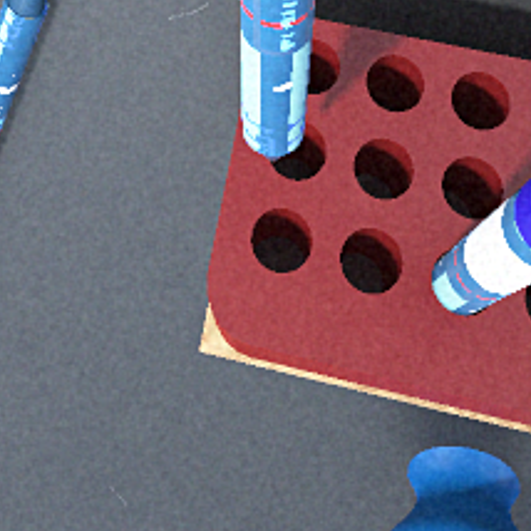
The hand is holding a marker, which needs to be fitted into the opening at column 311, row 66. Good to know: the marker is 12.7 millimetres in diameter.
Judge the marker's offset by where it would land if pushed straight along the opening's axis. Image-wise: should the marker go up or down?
Up
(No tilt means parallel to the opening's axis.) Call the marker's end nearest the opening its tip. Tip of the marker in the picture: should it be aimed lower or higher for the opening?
higher
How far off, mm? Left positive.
10.6 mm
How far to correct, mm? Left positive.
-10.6 mm
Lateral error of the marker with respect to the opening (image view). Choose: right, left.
Left
